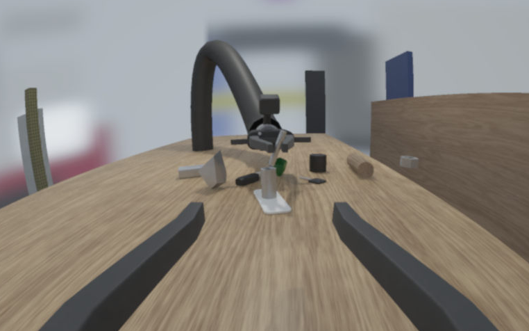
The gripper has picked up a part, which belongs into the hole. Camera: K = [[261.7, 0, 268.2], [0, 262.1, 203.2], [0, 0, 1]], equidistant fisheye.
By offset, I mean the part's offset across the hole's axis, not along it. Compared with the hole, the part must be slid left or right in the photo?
Left
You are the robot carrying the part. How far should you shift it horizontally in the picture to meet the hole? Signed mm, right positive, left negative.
-2.6 mm
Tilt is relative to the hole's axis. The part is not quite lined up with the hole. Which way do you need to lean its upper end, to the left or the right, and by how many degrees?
To the left, 22°
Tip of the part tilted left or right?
Left
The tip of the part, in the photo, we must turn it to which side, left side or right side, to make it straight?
right
